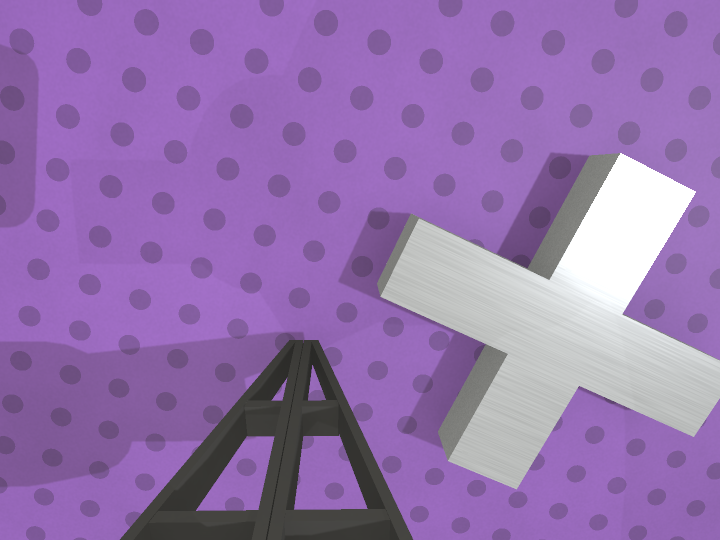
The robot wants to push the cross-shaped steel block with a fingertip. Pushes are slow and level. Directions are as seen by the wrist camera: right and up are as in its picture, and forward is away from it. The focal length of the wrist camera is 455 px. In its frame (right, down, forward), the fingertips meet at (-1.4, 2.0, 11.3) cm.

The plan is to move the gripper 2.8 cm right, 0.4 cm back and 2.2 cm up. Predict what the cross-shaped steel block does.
It slides, and turns clockwise by about 15° (seen from above).

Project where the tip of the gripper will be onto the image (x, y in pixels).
(418, 263)

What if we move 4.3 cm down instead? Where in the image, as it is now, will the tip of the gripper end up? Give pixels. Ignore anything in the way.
(304, 523)
